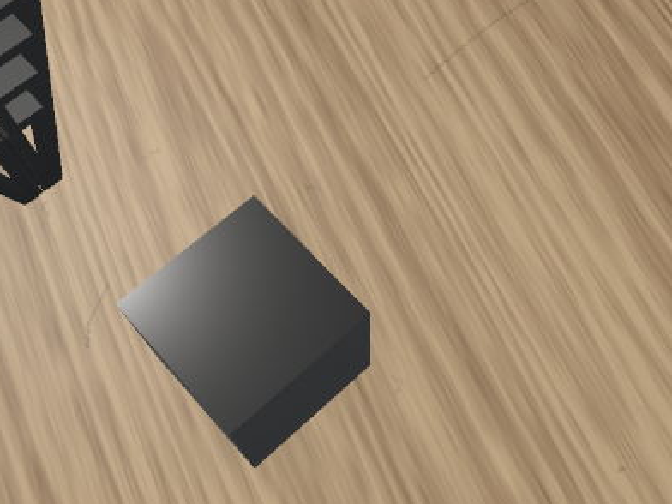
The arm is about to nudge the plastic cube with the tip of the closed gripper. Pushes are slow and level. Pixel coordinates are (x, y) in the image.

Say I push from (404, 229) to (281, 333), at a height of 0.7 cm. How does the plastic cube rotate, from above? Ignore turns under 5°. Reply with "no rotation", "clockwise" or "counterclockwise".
no rotation
